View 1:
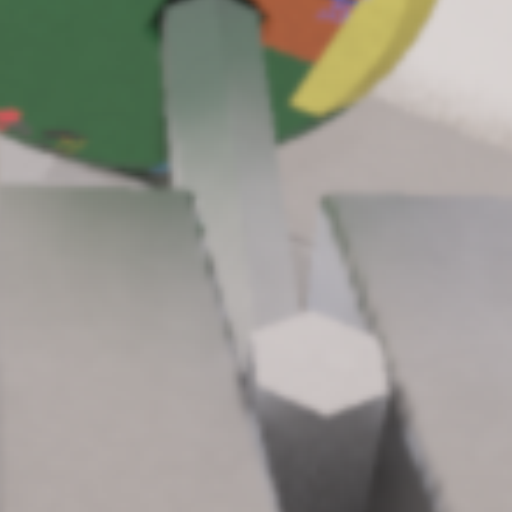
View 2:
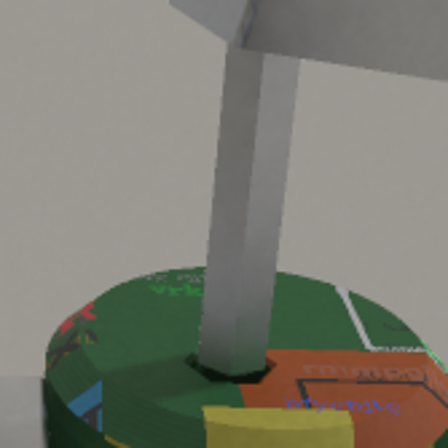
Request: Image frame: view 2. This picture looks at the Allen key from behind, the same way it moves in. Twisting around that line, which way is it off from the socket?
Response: Counterclockwise.

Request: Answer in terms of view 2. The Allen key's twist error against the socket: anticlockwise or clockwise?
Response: The twist error is anticlockwise.
